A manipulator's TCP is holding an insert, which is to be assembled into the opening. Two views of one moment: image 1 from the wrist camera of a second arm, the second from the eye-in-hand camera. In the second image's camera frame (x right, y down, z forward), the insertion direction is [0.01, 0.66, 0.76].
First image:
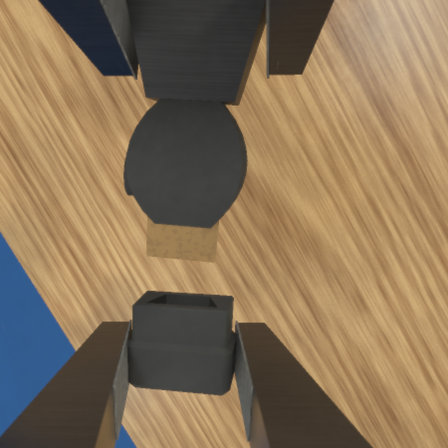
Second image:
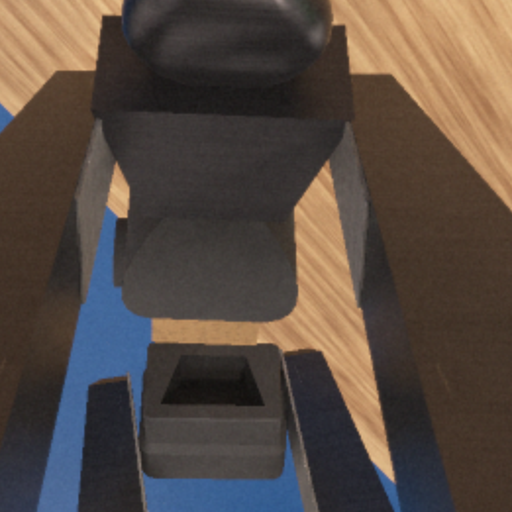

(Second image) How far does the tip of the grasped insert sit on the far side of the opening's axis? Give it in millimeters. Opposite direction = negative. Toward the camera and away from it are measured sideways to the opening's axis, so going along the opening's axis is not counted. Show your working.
The second image: tip at (204, 321), opening at (213, 379)
The first image: tip at (183, 256), opening at (184, 300)
Let g be the gap along the axis, d the offset away from the second image's camera, and s the offset to the right in the second image
s ≈ -1.5 mm
In the second image it looks 10.8 mm out along the axis: 0.48 g + 0.87 d + 0.01 s = 10.8
In the first image it looks 12.2 mm out along the axis: 0.97 g + 0.26 d - 0.04 s = 12.2
Solving: g = 10.8 mm, d = 6.5 mm
=> 6.5

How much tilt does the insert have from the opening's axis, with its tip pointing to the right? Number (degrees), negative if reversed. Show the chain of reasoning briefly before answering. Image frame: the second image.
Tip at (204, 321)
50 mm back along its center line: (217, 145)
If it were straight, that would be at (203, 144)
The difference has a component of 14.8 px to the right
At about 6.59 px/mm, that's 14.8 / 6.59 = 2.2 mm
Its back end leans asin(2.2 / 50) = 3° that way, so its tip points to the left
=> -3
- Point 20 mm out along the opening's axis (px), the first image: (186, 226)
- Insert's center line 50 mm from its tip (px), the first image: (196, 52)
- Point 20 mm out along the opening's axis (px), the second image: (213, 324)
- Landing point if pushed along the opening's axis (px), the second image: (205, 351)
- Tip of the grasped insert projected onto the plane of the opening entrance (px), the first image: (182, 294)

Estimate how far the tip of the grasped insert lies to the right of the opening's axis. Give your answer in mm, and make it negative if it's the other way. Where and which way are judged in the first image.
-0.5
